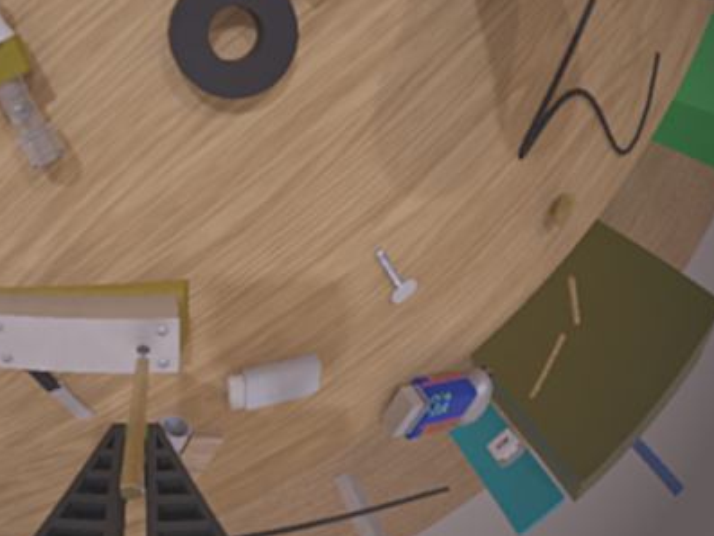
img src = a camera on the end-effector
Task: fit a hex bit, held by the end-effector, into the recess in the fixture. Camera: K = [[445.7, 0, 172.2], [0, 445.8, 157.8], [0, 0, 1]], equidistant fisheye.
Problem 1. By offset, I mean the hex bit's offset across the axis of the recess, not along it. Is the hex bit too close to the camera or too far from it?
Too far

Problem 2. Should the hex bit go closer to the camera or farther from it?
Closer

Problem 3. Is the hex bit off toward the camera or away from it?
away

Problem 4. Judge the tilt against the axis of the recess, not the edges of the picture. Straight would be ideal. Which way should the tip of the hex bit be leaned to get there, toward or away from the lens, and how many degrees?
Toward the lens, 22°

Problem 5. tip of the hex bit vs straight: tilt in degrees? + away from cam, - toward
+22°

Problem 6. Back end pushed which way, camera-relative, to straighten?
Away from the camera.
